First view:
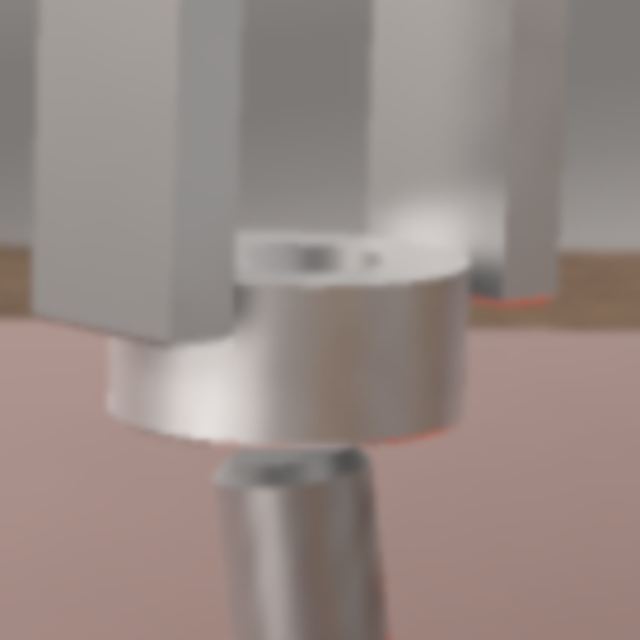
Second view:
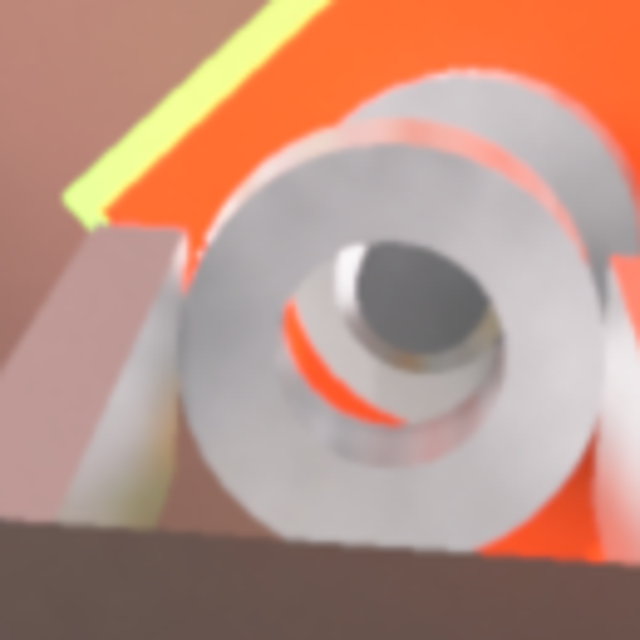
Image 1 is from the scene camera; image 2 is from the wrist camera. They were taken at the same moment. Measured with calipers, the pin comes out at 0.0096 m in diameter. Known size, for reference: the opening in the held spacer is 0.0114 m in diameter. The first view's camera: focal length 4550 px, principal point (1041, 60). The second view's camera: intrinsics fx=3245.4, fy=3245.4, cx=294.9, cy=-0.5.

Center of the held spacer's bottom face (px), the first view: (287, 415)
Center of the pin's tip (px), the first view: (290, 450)
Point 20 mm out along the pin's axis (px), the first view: (253, 125)
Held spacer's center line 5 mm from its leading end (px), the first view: (290, 333)
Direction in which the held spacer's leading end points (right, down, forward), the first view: [-0.05, 0.99, 0.10]
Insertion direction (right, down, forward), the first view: [0.09, 0.99, 0.14]
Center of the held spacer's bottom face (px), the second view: (393, 318)
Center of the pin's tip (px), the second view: (422, 286)
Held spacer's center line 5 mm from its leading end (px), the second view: (392, 337)
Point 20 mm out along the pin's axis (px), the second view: (374, 327)
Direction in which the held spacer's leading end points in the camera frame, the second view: [0.04, -0.09, 0.99]
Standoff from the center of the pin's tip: 2.5 mm
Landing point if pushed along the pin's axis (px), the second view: (399, 313)
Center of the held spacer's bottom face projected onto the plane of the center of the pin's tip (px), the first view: (292, 456)

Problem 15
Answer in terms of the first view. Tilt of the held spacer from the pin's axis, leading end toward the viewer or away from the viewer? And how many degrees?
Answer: 1 degree toward

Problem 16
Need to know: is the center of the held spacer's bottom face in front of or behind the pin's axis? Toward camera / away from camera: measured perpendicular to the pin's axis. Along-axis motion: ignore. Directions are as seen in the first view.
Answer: In front

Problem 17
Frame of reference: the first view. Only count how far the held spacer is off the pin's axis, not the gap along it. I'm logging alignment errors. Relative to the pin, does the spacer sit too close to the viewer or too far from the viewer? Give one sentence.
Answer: It sits too close to the viewer.

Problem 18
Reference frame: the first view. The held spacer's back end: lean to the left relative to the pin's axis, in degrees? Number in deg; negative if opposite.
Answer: -8

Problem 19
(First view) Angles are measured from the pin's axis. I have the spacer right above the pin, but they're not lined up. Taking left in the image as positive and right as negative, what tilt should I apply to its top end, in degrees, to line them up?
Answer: 8°
